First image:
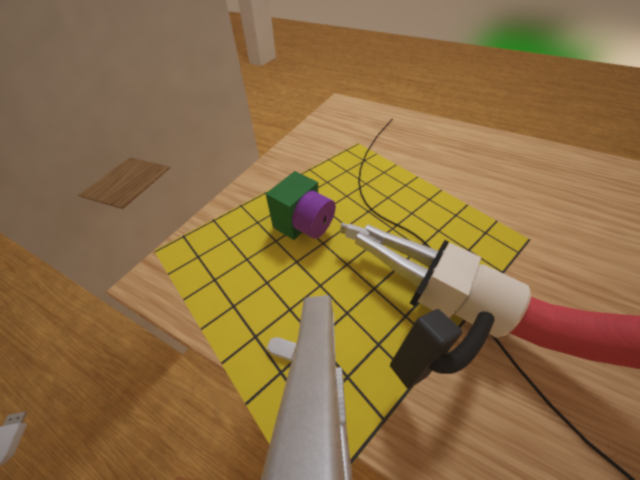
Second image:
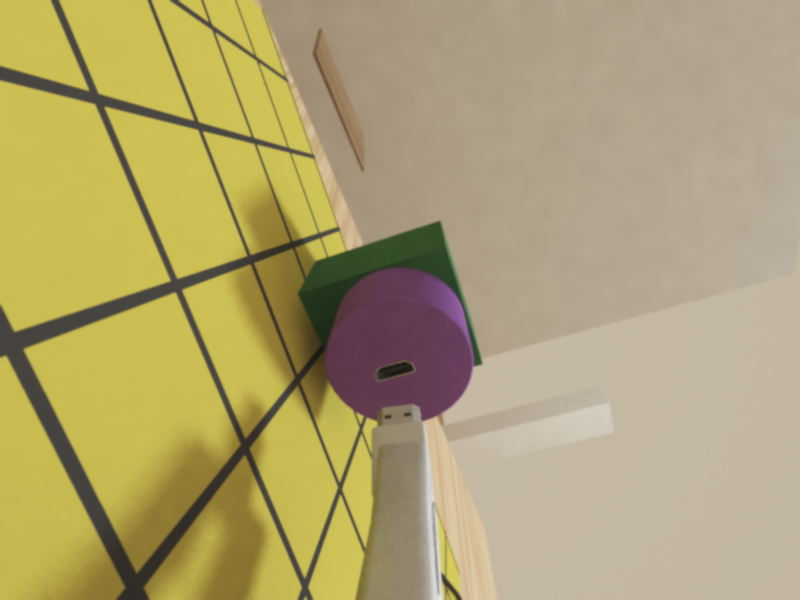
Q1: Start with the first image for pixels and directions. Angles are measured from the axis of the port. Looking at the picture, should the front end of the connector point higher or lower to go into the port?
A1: higher
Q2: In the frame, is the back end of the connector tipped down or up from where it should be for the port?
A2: up
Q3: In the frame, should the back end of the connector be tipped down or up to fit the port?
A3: down
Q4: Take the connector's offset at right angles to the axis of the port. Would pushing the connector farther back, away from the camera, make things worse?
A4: No
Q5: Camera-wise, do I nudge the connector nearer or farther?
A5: farther
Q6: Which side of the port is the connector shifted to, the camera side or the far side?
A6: The camera side, 2.5 mm.
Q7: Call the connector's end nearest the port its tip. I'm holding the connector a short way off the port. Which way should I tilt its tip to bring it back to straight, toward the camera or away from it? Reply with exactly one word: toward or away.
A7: away
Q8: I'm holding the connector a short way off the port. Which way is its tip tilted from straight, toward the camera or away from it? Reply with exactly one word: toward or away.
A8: toward
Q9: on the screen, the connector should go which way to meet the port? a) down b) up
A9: a
